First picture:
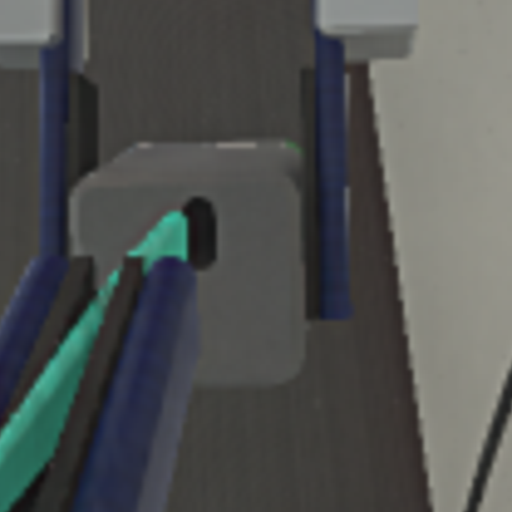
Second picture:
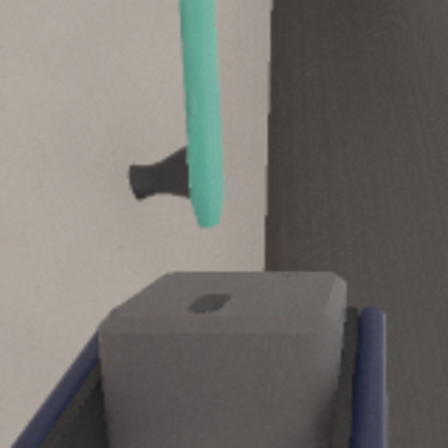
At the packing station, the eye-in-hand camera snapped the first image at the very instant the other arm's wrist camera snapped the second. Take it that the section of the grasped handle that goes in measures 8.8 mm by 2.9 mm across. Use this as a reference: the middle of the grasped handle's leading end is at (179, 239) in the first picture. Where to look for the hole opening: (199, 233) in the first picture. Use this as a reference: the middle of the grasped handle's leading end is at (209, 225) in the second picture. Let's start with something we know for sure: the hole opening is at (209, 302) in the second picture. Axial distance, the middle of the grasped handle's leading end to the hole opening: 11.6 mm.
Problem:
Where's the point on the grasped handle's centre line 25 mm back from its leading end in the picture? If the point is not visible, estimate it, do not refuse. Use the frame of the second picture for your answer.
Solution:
(199, 39)
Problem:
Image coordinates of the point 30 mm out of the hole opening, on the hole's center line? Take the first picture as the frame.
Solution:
(165, 283)
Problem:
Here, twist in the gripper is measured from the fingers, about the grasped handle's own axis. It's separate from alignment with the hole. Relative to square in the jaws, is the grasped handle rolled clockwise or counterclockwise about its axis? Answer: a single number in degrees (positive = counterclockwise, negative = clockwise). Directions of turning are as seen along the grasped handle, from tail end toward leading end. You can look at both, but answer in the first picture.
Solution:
0
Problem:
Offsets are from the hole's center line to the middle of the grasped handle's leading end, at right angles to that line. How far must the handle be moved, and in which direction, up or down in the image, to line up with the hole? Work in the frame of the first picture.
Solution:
1.6 mm down
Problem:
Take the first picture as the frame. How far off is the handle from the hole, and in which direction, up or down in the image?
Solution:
1.6 mm up
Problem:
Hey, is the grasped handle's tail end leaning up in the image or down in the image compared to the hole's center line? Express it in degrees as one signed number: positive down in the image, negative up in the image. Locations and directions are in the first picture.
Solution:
0
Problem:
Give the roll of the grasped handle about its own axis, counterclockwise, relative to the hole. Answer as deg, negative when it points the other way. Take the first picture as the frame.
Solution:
-2
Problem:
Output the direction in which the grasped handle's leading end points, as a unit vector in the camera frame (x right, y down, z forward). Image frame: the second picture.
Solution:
[0.01, 0.98, 0.19]
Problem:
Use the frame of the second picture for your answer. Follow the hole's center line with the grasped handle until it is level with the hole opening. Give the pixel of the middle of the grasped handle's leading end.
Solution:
(213, 305)
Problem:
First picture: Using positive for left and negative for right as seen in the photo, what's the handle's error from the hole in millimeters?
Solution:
+1.0 mm
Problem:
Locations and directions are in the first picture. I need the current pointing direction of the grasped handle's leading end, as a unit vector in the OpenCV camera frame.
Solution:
[0.01, -0.13, 0.99]
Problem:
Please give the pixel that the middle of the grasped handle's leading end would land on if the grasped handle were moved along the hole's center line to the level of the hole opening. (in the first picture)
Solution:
(192, 223)
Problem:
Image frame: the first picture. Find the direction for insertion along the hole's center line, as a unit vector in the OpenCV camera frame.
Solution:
[0.01, -0.13, 0.99]
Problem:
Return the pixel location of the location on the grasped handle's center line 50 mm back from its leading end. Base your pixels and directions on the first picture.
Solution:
(98, 348)
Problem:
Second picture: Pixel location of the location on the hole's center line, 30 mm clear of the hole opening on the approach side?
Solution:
(198, 91)
